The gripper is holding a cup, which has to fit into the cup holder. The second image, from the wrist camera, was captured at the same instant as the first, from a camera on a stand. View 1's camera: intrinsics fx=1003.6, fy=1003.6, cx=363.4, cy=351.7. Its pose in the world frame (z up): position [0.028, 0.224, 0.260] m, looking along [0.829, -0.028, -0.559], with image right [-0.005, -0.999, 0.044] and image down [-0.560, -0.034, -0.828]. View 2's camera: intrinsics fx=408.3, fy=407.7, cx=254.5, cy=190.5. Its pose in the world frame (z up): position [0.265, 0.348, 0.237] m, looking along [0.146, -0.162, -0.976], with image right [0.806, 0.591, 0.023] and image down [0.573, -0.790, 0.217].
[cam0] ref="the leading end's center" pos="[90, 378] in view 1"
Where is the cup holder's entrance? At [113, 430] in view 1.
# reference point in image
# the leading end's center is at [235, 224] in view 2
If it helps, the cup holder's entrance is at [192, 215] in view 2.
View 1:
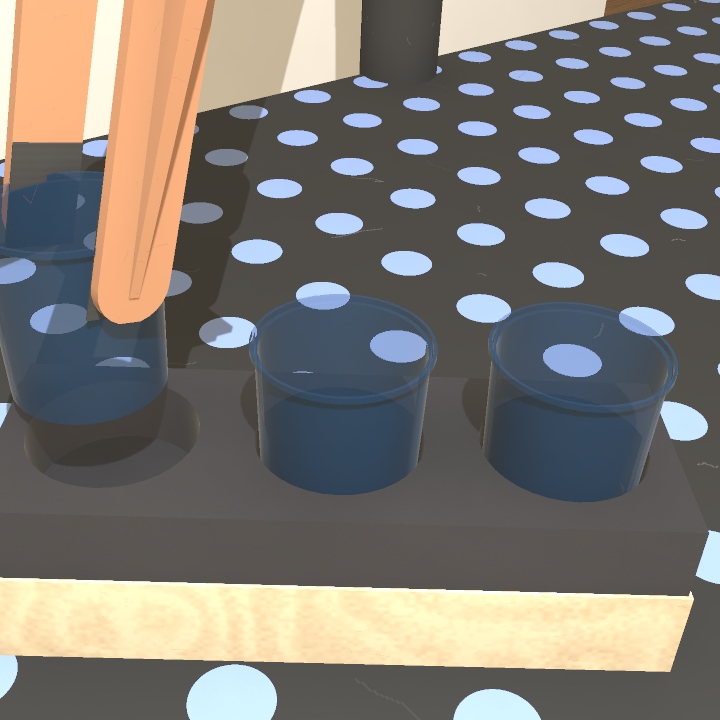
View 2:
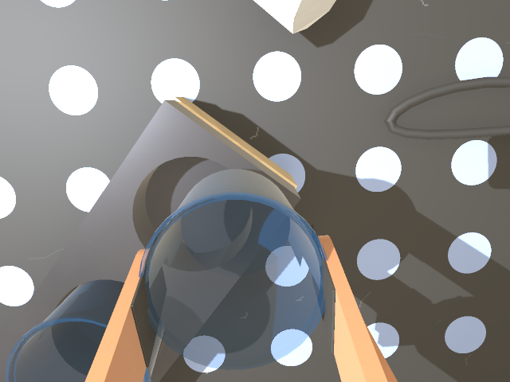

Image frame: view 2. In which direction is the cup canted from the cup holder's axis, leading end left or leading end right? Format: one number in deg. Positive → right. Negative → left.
-1
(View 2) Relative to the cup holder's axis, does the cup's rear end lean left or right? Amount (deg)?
right, 1 degree
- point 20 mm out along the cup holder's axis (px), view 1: [106, 378]
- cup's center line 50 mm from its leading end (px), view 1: [70, 239]
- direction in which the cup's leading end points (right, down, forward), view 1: [-0.03, 0.84, 0.55]
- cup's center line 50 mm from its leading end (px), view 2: [235, 271]
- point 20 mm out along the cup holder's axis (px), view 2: [186, 229]
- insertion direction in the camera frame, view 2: [-0.02, -0.22, 0.98]
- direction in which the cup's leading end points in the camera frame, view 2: [-0.04, -0.22, 0.98]
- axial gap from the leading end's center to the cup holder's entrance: 7 mm
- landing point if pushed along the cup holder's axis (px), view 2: [236, 219]
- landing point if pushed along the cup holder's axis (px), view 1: [93, 396]
